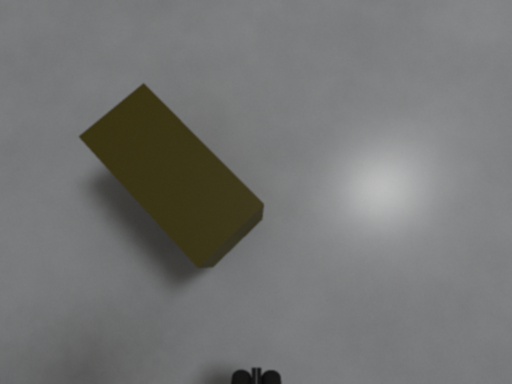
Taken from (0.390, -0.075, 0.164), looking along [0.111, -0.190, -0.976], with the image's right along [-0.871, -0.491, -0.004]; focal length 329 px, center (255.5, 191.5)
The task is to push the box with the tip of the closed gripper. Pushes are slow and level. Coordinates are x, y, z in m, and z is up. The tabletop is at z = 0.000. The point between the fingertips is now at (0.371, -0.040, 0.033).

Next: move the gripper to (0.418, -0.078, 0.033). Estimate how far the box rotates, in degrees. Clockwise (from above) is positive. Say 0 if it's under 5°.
0
